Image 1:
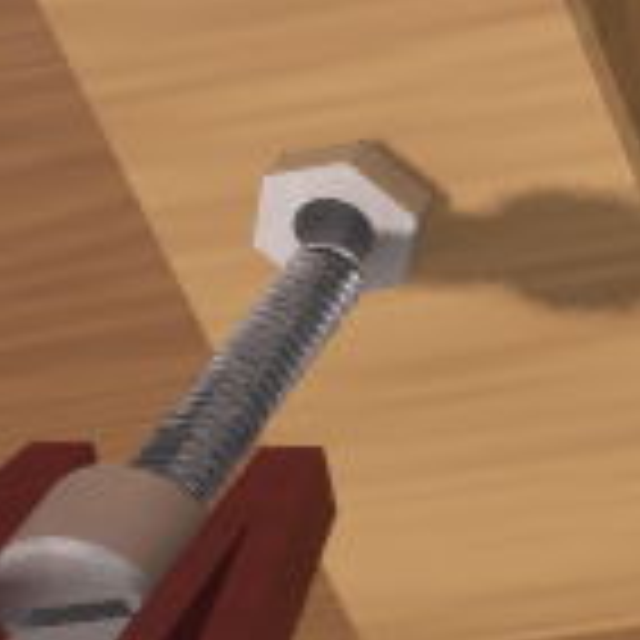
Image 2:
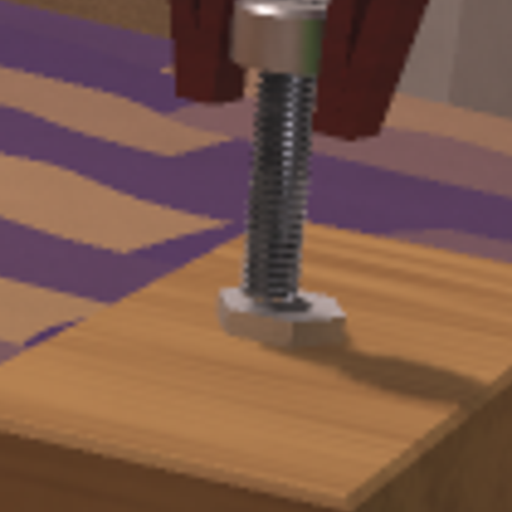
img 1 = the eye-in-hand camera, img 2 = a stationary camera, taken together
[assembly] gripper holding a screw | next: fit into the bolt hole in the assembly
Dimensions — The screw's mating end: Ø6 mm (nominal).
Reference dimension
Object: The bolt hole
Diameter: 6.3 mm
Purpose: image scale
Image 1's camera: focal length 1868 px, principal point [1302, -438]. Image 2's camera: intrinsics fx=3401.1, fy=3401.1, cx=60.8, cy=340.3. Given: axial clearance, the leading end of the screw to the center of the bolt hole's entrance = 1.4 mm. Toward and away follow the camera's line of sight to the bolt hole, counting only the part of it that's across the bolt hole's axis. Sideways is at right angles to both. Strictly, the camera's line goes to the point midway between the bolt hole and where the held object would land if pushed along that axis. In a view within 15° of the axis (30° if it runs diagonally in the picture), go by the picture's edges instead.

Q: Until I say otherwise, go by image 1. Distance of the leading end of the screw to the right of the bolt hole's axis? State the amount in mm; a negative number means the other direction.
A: 1.6
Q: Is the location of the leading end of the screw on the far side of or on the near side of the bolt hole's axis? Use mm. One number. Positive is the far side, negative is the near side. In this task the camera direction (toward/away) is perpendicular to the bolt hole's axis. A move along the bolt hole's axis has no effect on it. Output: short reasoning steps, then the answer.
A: Image 1: tip at [330, 271], bolt hole at [334, 231]
Image 2: tip at [269, 294], bolt hole at [281, 303]
Let g be the gap along the axis, d the offset away from image 1's camera, and s the offset to the right in image 1
s ≈ 1.6 mm
In image 1 it looks 2.3 mm out along the axis: 0.73 g + 0.68 d = 2.3
In image 2 it looks 0.7 mm out along the axis: 0.96 g - 0.09 d - 0.25 s = 0.7
Solving: g = 1.3 mm, d = 2.0 mm
Final answer: 2.0
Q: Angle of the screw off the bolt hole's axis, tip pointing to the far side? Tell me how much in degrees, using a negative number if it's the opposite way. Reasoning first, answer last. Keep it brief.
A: If it were straight, the screw would be seen about 48° from end-on
It's seen about 50° from end-on
Its rear end leans 50 - 48 = 2° to the far side, so its tip points to the near side
Final answer: -2
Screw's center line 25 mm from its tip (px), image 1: [117, 554]
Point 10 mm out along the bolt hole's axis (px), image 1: [259, 325]
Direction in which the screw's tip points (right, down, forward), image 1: [0.05, -0.36, 0.93]
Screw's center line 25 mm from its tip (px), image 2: [290, 43]
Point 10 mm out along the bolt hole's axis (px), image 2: [293, 204]
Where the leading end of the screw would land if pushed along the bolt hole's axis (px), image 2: [267, 307]
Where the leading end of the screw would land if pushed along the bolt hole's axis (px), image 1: [339, 259]
